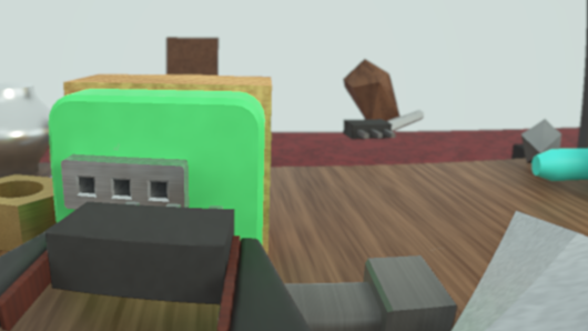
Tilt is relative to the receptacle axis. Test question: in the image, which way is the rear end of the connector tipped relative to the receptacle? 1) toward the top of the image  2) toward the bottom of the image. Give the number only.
1
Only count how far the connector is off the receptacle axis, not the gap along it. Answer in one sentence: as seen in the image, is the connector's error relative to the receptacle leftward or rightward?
Its error is rightward.
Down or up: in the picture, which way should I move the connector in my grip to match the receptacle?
up
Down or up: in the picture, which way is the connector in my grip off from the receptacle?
down
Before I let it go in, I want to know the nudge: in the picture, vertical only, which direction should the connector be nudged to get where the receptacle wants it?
Up
